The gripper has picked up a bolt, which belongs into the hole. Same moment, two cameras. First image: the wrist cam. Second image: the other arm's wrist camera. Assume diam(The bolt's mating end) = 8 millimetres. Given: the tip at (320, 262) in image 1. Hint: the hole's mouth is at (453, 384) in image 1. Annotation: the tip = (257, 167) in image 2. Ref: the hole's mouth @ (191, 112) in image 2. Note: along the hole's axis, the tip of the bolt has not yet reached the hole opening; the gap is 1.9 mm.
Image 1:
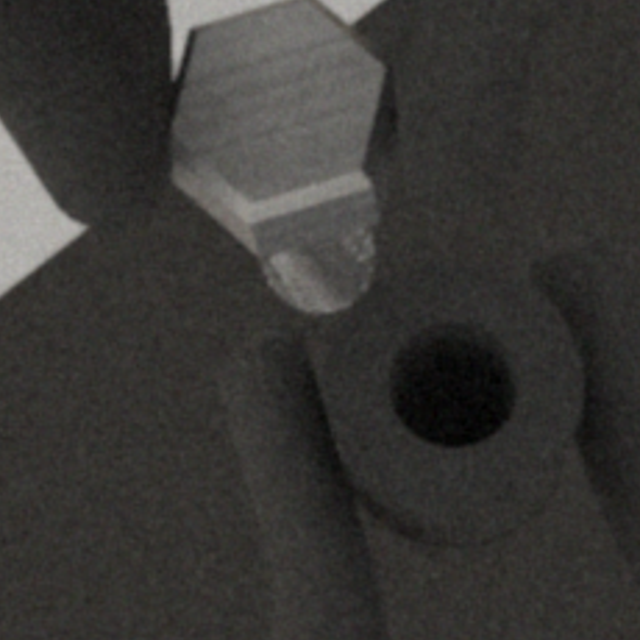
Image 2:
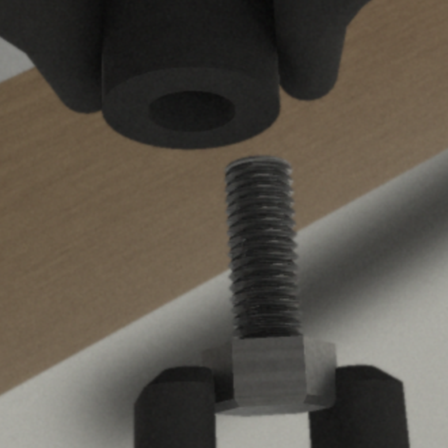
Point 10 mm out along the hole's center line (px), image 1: (454, 349)
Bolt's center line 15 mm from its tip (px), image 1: (300, 183)
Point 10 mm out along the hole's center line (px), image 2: (193, 201)
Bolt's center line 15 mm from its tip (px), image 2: (265, 294)
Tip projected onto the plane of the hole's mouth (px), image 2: (257, 152)
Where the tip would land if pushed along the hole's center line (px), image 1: (322, 270)

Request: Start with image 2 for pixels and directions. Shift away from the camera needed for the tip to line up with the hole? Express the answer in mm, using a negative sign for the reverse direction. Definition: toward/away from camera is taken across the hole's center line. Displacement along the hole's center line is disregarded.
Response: -10.6

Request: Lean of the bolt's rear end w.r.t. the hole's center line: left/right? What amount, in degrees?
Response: 0.4° right

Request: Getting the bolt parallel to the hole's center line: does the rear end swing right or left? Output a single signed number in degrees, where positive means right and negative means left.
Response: -0.4

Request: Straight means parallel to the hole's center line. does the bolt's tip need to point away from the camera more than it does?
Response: yes

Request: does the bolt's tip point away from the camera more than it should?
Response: no

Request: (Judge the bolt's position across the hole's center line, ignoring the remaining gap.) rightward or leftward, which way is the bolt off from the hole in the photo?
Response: rightward

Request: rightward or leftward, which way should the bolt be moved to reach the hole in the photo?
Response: leftward

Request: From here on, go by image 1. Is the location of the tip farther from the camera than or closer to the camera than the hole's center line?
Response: Farther

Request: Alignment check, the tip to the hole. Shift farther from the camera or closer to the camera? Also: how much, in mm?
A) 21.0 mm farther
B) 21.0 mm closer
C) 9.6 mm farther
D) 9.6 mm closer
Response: D
